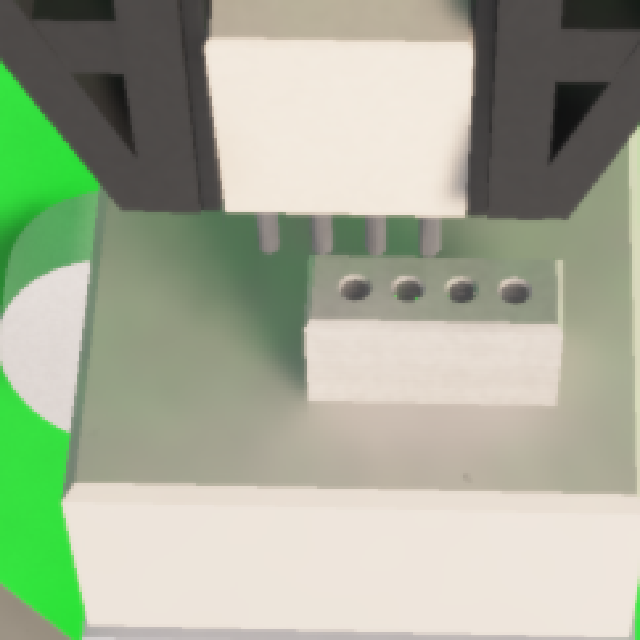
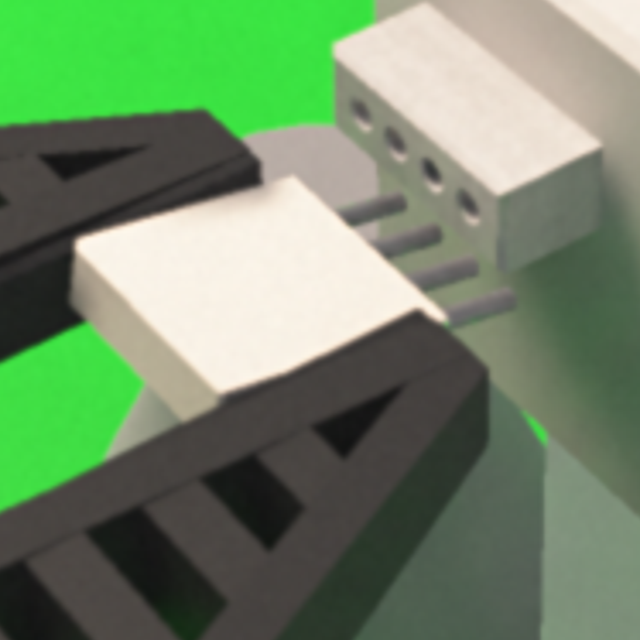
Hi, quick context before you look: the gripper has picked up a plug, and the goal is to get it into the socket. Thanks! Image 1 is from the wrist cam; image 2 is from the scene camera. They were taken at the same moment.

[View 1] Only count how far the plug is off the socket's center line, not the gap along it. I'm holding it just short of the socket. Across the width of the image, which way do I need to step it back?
To the right.
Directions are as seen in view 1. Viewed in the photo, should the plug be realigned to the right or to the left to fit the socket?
Right
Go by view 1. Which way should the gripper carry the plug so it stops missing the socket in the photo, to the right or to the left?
It should carry it to the right.
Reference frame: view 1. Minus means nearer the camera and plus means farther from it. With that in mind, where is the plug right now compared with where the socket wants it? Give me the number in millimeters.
+2 mm
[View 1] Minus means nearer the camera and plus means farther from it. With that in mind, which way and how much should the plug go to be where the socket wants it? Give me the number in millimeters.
-2 mm
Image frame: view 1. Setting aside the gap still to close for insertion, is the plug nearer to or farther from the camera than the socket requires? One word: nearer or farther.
farther
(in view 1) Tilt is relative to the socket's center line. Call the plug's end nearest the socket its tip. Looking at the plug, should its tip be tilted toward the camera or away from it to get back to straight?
toward
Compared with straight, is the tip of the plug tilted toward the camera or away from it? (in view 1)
The tip is tilted 11° away from the camera.
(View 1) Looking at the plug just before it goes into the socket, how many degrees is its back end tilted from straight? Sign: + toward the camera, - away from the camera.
+11°
